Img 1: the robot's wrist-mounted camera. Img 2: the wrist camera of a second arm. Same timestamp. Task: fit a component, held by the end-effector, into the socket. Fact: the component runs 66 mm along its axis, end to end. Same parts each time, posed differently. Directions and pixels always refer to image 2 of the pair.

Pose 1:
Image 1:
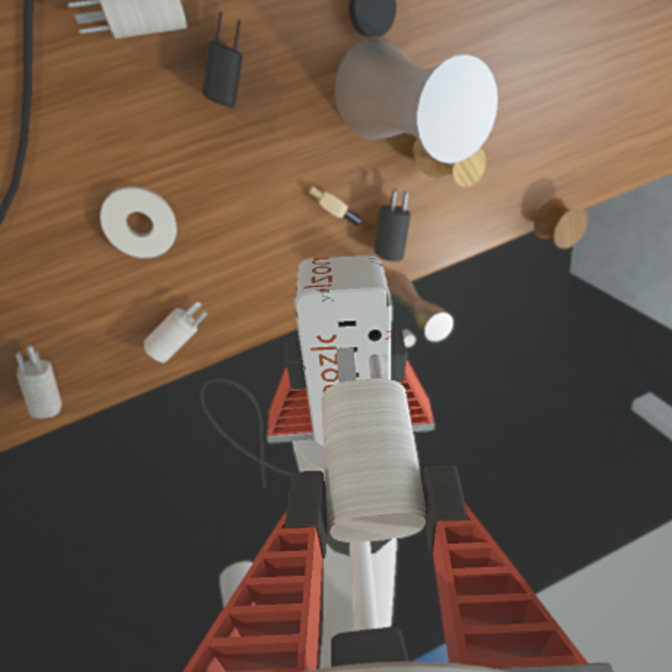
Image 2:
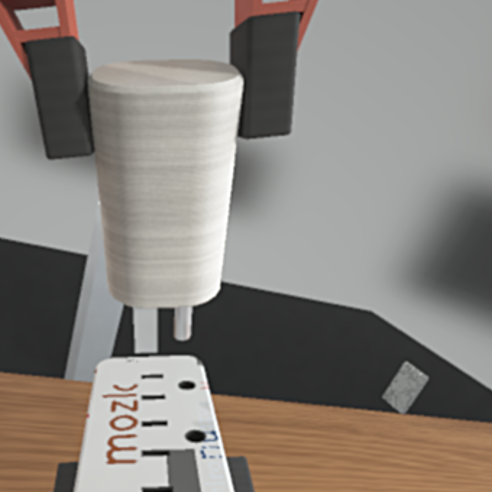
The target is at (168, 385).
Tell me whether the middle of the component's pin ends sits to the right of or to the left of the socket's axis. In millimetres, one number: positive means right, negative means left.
-1.7
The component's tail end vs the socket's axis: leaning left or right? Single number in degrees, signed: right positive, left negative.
1
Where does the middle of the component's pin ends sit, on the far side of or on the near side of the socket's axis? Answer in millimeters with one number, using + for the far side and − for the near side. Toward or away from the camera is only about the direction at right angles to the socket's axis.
0.9

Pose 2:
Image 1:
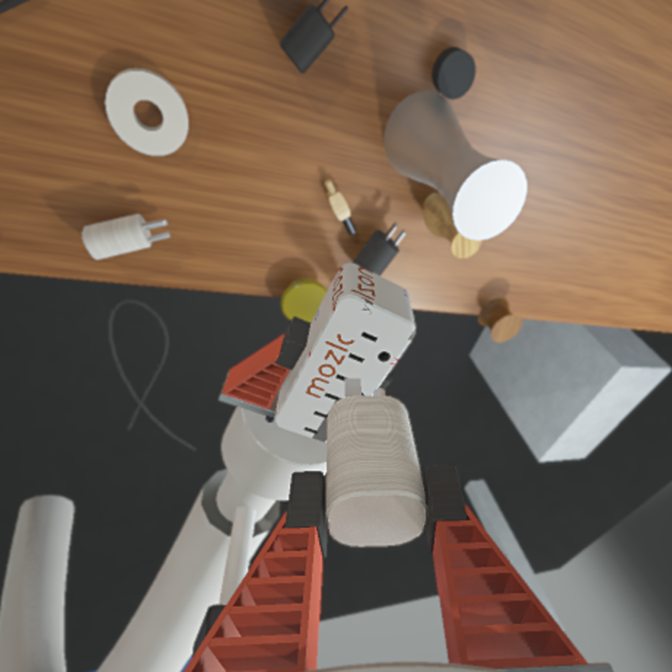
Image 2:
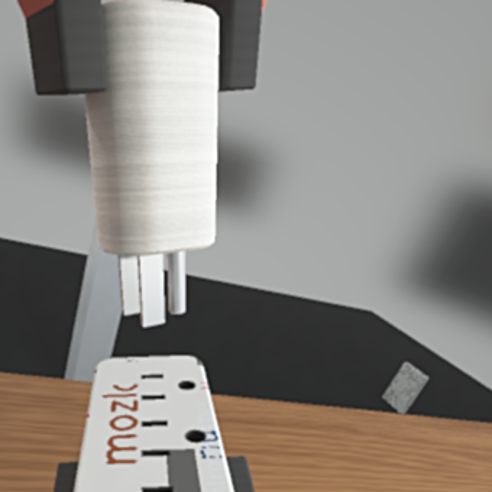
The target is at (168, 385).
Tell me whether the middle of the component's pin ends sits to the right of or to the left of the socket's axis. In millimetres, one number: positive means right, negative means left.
-2.6
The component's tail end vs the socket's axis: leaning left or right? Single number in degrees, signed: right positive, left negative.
-1
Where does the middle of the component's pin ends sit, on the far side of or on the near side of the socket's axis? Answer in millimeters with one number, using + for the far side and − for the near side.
-3.7

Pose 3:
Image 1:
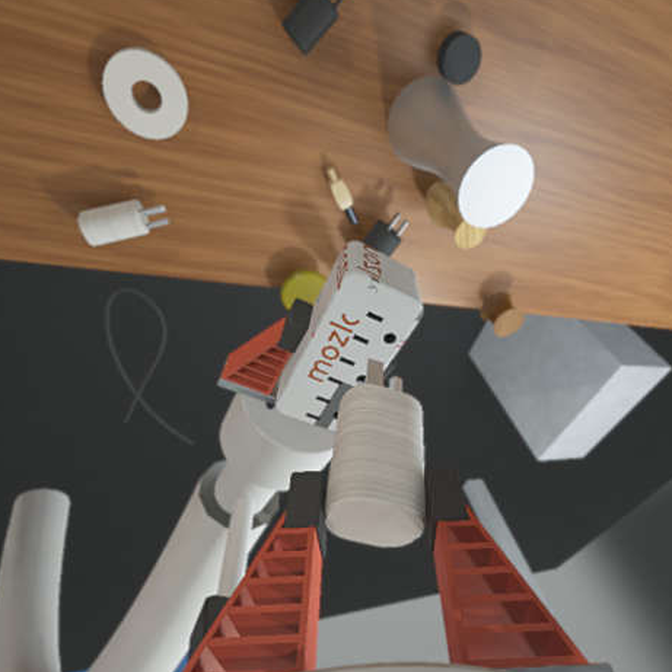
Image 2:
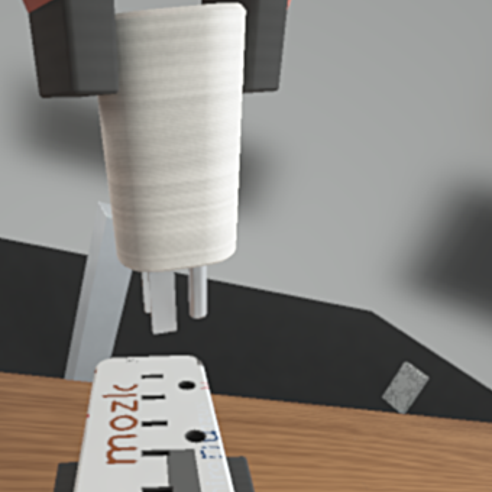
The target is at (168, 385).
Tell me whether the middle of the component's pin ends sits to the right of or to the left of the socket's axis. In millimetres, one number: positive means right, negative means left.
2.8
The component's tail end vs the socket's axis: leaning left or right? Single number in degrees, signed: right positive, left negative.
-2
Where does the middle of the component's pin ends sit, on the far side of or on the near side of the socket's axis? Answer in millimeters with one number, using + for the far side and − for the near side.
-3.3

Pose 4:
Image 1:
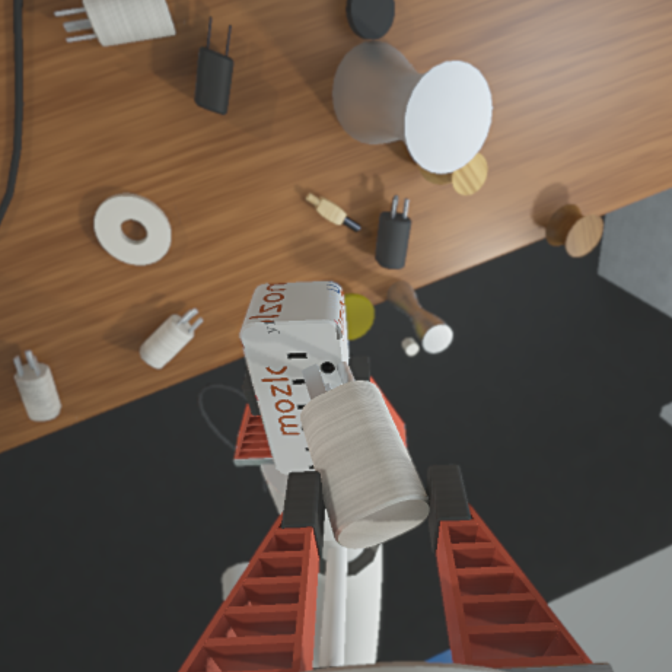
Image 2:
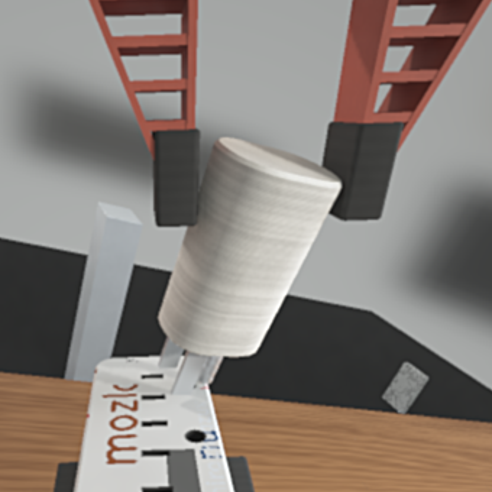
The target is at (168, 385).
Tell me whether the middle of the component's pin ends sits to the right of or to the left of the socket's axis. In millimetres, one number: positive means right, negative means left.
6.1
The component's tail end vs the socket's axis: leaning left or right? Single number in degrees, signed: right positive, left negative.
17

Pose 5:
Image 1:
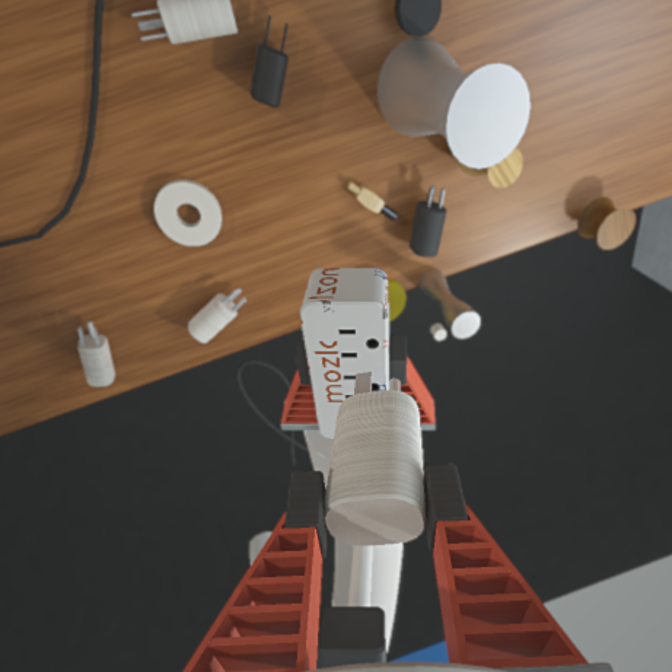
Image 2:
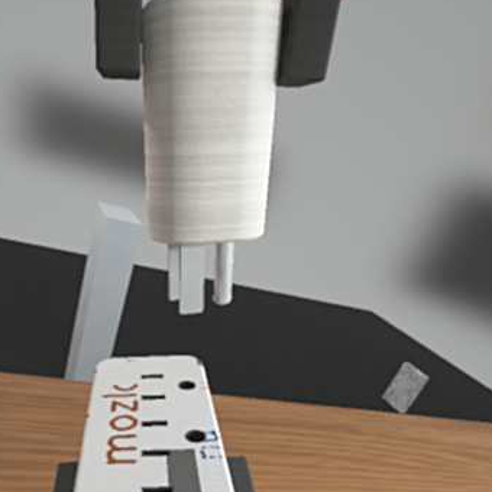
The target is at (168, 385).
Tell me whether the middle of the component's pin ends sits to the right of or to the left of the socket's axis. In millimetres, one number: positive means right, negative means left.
9.8
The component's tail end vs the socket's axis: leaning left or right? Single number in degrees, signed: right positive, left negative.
0
